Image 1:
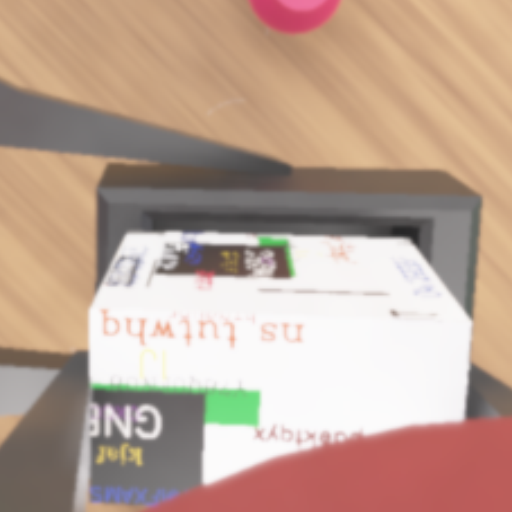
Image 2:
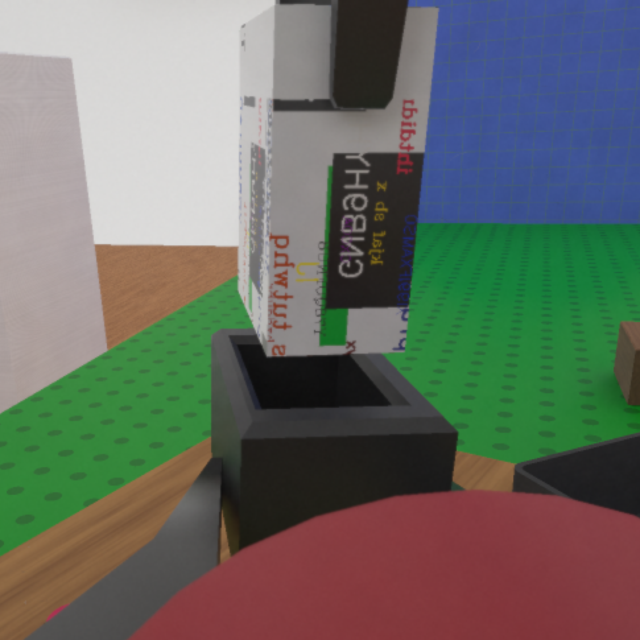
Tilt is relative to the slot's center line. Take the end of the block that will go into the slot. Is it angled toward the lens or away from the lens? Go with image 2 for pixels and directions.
Away from the lens
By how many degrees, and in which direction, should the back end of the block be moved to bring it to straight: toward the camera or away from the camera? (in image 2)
2°, away from the camera
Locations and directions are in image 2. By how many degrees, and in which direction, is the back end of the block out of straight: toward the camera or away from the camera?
2°, toward the camera
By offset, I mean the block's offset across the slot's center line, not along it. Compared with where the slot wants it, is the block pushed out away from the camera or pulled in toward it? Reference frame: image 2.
Pulled in
